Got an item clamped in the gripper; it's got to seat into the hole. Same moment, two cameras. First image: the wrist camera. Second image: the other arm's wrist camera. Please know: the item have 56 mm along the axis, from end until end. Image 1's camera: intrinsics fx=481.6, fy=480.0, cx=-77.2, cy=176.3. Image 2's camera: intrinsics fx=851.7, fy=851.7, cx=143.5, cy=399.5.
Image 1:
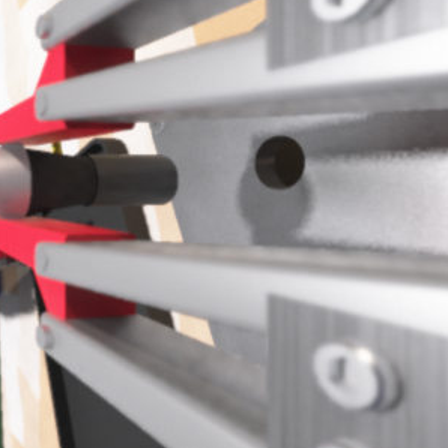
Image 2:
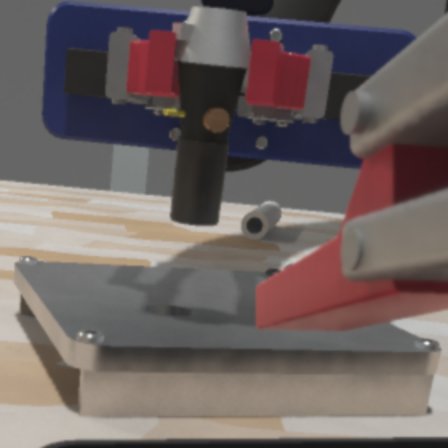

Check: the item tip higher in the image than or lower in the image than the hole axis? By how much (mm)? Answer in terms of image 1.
4.8 mm lower

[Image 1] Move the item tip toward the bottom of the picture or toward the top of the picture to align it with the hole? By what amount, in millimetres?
4.8 mm up

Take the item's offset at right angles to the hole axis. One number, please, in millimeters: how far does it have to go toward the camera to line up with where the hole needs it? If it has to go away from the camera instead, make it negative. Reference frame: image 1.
+9.4 mm

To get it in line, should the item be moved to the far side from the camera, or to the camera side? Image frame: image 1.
To the camera side, 9.4 mm.

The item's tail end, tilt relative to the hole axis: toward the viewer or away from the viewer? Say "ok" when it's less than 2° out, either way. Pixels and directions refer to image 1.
Away

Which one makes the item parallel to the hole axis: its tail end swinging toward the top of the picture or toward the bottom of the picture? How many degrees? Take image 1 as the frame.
1° up

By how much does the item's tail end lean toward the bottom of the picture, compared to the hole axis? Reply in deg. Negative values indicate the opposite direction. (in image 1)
1
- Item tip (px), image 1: (162, 179)
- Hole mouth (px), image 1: (278, 162)
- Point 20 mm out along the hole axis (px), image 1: (216, 162)
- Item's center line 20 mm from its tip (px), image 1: (95, 180)
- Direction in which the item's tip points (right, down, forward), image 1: [0.99, -0.01, 0.14]
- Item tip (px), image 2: (193, 221)
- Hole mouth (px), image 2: (170, 310)
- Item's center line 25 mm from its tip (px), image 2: (204, 131)
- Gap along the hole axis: 28.7 mm
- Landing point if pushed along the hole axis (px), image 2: (183, 318)
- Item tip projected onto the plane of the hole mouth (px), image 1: (248, 179)
